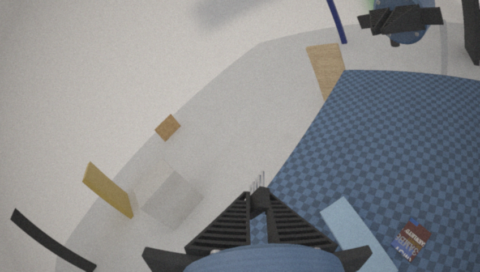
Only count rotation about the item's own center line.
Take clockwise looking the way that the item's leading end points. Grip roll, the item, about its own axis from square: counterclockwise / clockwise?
Clockwise

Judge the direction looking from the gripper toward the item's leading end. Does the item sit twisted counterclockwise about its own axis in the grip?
No
